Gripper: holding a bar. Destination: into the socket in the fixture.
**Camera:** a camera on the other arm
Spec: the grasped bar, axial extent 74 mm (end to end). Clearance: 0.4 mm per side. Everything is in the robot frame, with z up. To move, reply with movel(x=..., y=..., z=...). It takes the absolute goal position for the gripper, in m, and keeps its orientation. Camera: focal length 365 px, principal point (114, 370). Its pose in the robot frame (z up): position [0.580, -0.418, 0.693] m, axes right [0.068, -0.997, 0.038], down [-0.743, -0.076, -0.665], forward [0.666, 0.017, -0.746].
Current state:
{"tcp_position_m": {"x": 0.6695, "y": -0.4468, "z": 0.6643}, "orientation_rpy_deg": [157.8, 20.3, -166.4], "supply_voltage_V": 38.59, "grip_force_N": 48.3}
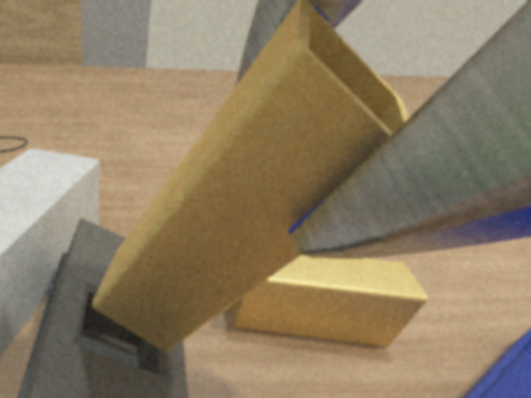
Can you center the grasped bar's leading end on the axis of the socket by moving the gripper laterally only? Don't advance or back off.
movel(x=0.6696, y=-0.4469, z=0.6643)
